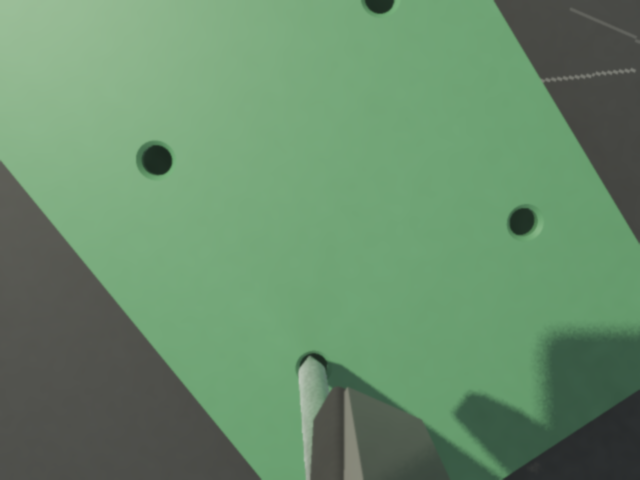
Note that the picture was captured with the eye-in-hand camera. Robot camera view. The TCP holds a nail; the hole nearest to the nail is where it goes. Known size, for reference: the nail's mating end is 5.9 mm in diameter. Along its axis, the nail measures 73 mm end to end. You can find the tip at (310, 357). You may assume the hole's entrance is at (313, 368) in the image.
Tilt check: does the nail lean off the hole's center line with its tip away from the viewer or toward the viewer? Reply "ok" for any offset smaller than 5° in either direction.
ok
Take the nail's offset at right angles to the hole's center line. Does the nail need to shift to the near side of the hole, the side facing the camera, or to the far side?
far
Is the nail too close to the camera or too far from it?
Too close
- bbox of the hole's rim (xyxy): [299, 354, 328, 381]
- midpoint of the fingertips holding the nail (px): (336, 473)
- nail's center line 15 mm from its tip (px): (313, 386)
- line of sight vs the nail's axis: 23°
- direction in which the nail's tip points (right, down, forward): [-0.07, -0.19, 0.98]
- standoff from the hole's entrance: 0 mm
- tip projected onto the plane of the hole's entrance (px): (310, 357)
